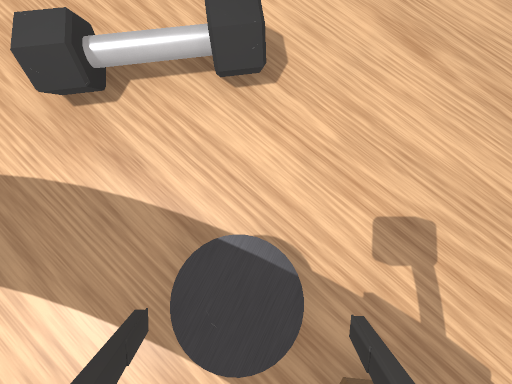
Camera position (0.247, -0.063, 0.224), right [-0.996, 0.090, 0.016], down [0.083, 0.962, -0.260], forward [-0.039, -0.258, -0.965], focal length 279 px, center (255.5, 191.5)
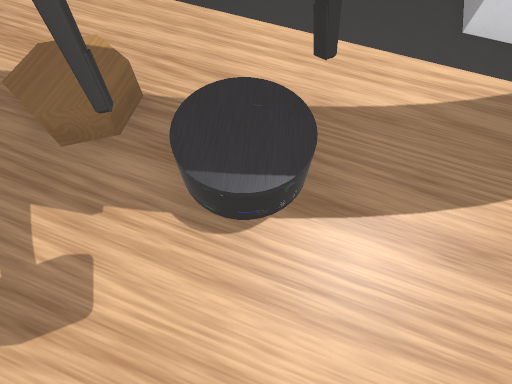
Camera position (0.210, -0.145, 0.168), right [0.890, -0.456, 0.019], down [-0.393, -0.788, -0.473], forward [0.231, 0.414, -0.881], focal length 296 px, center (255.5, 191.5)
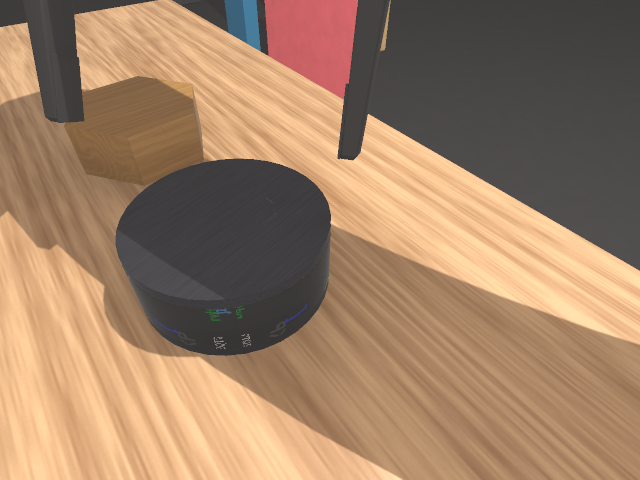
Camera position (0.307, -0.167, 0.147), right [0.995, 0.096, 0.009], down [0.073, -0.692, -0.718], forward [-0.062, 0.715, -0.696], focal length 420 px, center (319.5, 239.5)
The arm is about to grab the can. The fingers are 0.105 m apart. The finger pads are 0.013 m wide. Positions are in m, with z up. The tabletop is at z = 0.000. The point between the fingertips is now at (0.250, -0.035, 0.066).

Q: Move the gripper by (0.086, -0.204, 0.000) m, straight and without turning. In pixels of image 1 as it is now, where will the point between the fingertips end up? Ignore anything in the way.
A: (101, 18)

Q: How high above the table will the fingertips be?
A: 0.066 m

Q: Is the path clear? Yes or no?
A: Yes

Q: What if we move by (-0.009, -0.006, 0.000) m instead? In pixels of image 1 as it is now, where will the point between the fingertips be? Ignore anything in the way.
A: (266, 308)

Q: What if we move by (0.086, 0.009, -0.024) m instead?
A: (104, 346)

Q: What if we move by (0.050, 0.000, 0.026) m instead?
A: (131, 346)

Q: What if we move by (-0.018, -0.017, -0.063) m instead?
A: (271, 279)
